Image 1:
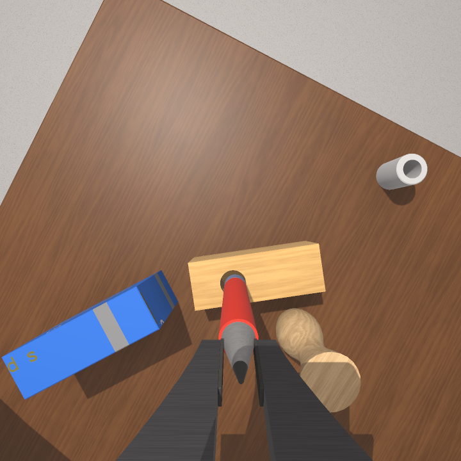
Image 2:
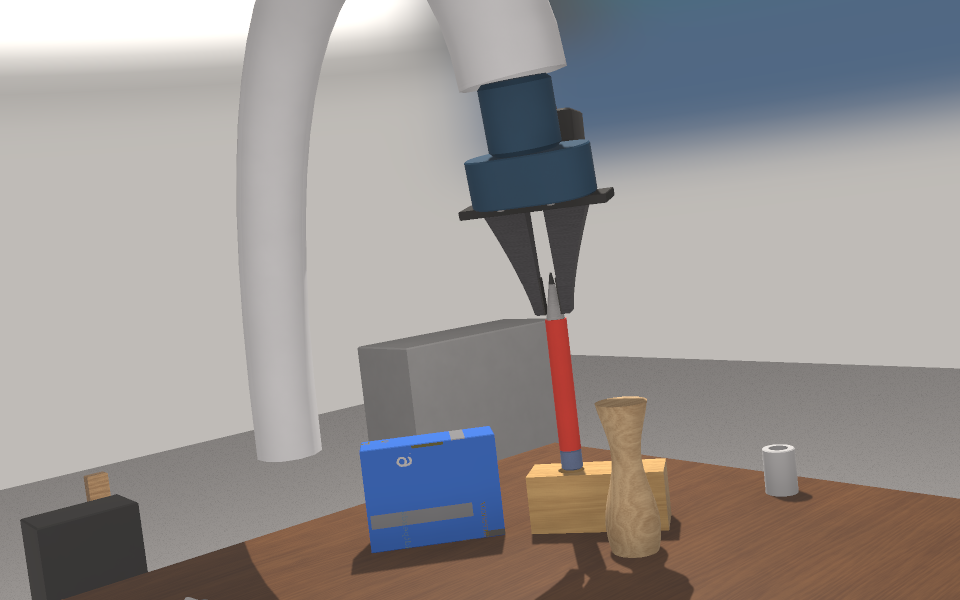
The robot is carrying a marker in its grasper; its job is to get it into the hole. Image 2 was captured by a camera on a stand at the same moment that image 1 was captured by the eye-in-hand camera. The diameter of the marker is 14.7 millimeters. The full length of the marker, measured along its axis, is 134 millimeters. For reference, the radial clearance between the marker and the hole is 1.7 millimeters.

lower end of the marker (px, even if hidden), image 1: x=235, y=284
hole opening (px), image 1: x=233, y=283
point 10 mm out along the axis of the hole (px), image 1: x=233, y=285
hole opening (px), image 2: x=571, y=469
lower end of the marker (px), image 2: x=572, y=468
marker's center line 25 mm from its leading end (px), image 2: x=568, y=432
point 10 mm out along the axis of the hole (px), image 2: x=569, y=455
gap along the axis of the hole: 0.1 cm
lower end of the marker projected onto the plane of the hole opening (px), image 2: x=572, y=469
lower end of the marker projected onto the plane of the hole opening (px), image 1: x=235, y=284

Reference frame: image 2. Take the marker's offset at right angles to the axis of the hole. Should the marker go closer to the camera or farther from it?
Farther

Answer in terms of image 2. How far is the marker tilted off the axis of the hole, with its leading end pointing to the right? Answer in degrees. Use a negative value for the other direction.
0
